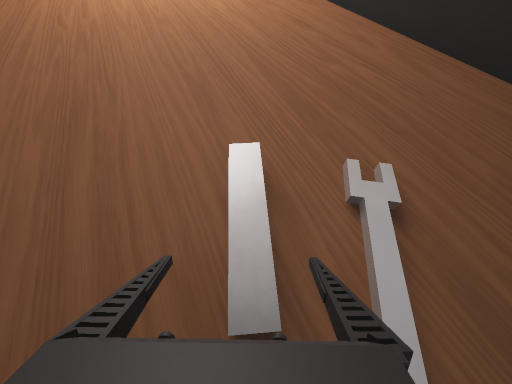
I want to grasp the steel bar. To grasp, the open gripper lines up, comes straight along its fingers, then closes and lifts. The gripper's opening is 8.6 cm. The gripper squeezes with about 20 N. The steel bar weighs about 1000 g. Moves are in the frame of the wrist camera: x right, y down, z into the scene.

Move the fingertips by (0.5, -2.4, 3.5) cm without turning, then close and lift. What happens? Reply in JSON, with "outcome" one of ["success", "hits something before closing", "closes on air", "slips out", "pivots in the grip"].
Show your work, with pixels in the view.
Open fingertips: (197, 215) and (304, 216)
Their height above the table: 2.3 cm
Way in: clear.
The fingers overlap it by 0.9 cm from their tips.
Width at the pads: 3.1 cm
Once gripped, the pads press on it about 5° from head-on.
Weight: about 1000 g
Center of mass: (248, 219)
The pads can hold that.
Answer: {"outcome": "success"}
